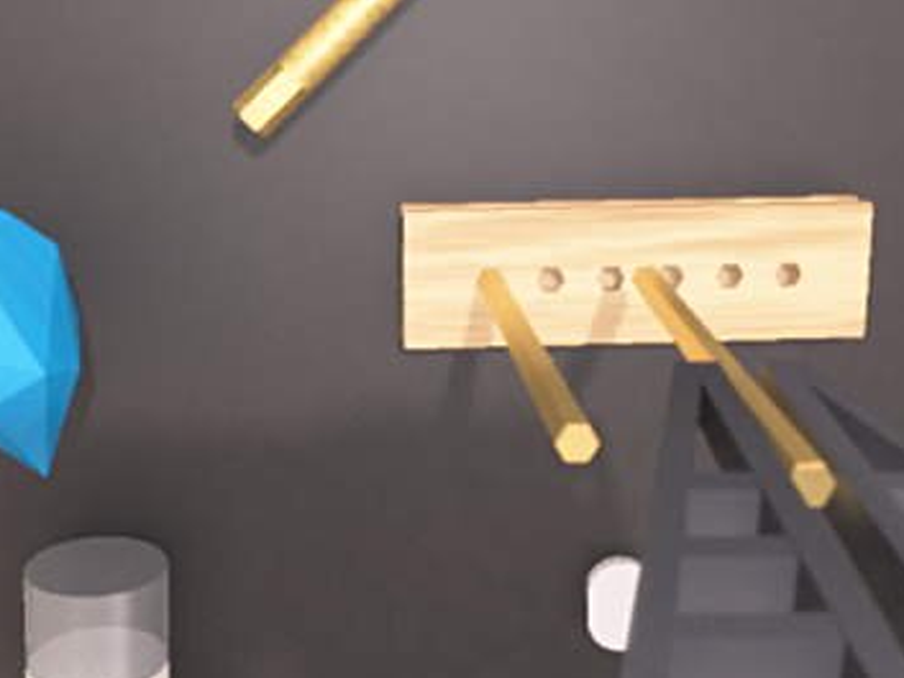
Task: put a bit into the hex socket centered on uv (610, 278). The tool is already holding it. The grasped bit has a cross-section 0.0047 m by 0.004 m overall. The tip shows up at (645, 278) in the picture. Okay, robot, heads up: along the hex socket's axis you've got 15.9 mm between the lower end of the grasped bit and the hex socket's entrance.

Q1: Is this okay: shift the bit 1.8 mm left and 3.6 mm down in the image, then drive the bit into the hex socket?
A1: No. Swing the bit's rear end 3.5° right, pivoting on its tip. Twist it 2.9° clockwise, as seen from its rear end. Then make that move, and push it straight in.
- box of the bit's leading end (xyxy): [631, 264, 660, 291]
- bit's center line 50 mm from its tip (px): (724, 377)
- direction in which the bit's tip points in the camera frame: [-0.01, -0.22, 0.98]
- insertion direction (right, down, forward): [-0.07, -0.21, 0.97]
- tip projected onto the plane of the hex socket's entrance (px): (622, 256)
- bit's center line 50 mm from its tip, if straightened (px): (751, 375)
